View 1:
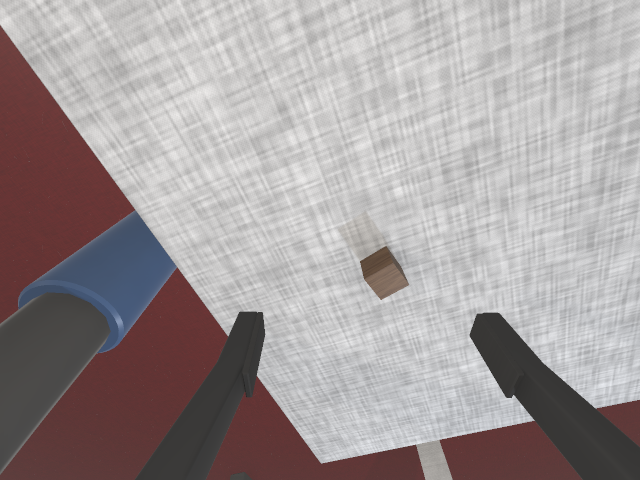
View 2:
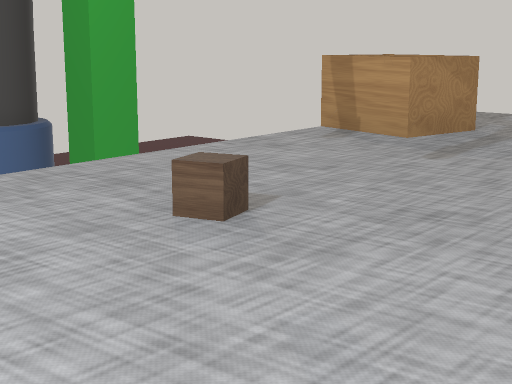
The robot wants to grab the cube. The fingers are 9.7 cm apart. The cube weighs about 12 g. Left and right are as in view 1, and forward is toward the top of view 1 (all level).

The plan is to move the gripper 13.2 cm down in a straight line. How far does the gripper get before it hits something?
About 11.8 cm
